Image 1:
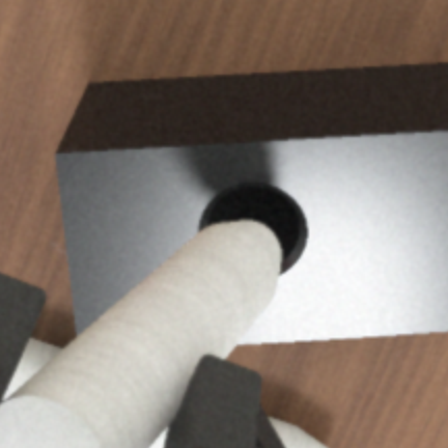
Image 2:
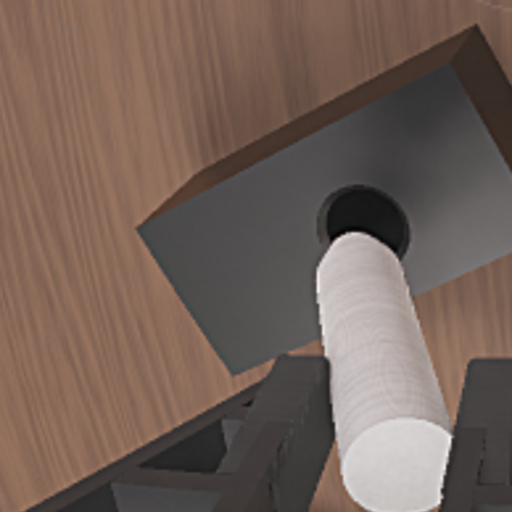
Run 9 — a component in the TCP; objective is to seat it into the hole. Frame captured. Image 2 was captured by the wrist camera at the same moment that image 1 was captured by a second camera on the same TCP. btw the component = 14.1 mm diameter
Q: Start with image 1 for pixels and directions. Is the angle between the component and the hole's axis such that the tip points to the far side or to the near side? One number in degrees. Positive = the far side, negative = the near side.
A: 7
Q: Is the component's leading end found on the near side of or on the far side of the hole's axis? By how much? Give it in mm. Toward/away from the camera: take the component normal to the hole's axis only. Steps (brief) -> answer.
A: Image 1: tip at (250,251), hole at (253,233)
Image 2: tip at (355,258), hole at (362,230)
Let g be the gap along the axis, d the offset away from image 1's camera, and s the offset to the right in image 1
s ≈ -0.3 mm
In image 1 it looks 2.7 mm out along the axis: 0.46 g + 0.89 d = 2.7
In image 2 it looks 4.6 mm out along the axis: 0.46 g - 0.53 d + 0.72 s = 4.6
Solving: g = 8.8 mm, d = -1.5 mm
So: 1.5 mm to the near side
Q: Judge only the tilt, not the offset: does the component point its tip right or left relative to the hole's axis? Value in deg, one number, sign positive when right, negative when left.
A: 18
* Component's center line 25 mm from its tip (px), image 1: (184,318)
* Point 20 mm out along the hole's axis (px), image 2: (332,279)
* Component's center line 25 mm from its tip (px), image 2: (369,326)
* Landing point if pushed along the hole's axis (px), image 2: (367,237)
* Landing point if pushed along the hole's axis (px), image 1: (252,224)
